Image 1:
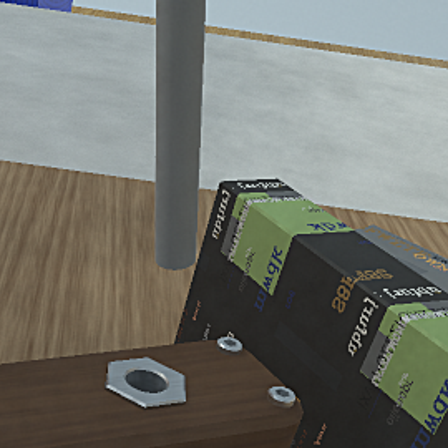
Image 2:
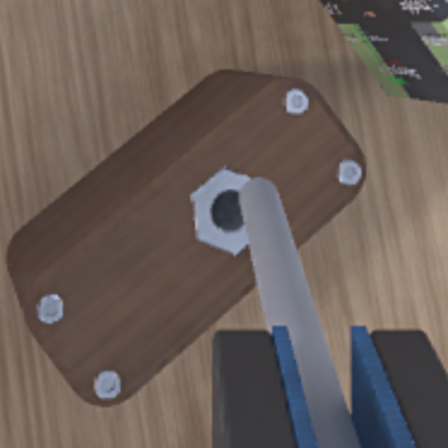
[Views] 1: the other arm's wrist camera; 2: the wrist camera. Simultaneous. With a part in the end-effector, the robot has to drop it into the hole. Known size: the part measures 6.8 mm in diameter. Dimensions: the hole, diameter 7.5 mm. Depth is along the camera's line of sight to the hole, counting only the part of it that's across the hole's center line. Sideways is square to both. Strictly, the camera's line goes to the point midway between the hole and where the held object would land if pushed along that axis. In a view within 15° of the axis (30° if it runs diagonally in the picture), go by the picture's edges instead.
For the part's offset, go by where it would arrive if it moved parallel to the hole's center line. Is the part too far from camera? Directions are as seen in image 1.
Yes

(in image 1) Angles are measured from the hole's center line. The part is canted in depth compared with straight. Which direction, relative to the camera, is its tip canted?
Away from the camera

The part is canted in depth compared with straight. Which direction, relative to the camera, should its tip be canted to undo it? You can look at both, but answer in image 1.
Toward the camera

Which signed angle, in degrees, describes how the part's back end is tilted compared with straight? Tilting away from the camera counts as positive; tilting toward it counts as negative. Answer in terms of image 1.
-10°

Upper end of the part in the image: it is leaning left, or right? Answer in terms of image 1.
left
